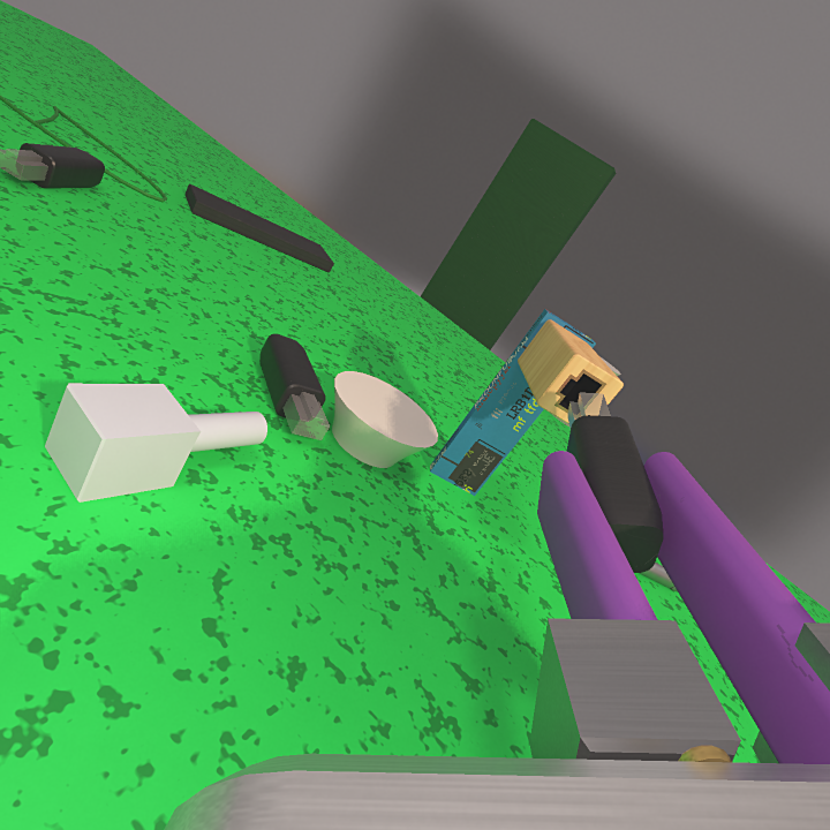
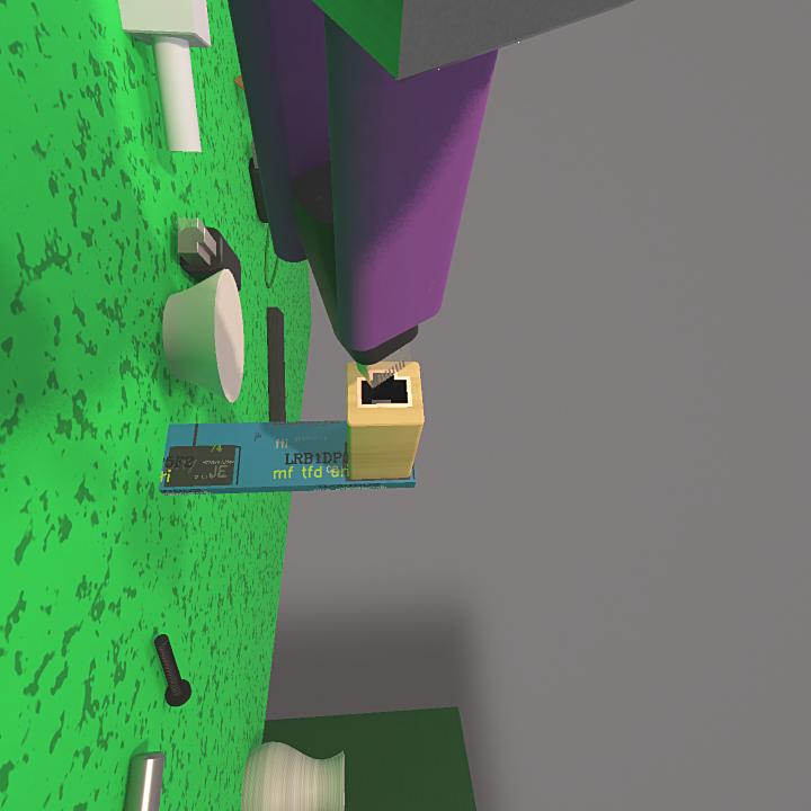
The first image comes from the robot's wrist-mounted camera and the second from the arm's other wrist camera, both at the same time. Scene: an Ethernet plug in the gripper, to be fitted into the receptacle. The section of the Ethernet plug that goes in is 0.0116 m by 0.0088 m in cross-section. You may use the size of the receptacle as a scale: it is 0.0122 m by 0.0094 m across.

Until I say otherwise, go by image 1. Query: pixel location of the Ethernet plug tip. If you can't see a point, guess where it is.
(587, 409)
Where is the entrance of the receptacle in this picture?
(580, 394)
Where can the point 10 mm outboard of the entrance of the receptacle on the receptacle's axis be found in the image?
(589, 408)
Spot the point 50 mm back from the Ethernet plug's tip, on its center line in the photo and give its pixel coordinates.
(623, 535)
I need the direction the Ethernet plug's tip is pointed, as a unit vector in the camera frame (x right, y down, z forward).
[0.12, -0.55, 0.83]
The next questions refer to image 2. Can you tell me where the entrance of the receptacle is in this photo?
(384, 391)
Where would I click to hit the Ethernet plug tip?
(385, 366)
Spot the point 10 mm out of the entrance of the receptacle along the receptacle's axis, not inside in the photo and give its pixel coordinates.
(386, 372)
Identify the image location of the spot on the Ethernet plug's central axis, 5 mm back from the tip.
(382, 355)
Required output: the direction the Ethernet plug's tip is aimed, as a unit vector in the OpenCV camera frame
[0.10, 0.46, 0.88]
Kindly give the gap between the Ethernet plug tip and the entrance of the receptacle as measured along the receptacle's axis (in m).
0.0113 m
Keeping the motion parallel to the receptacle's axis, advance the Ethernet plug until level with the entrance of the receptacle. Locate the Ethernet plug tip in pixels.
(383, 389)
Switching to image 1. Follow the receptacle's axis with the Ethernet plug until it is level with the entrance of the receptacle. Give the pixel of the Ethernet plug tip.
(577, 394)
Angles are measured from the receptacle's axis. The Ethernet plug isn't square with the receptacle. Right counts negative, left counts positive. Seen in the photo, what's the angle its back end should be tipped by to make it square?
-6°
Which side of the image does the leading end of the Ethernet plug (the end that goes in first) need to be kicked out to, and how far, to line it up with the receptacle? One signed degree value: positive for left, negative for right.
6°
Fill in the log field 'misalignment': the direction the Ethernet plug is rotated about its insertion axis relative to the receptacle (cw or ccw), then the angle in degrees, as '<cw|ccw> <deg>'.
ccw 31
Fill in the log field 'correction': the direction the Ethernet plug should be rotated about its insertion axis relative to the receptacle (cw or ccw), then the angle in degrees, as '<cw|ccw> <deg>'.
cw 31
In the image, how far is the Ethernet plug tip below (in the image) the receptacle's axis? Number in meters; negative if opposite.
-0.0001
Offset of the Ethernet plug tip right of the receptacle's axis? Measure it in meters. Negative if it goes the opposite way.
-0.0007
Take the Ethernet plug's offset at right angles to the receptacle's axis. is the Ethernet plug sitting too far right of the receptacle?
no
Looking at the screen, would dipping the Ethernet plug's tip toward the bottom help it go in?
Yes
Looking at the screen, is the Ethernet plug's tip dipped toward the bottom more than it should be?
No
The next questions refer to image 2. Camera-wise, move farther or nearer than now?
Nearer
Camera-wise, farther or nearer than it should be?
Farther
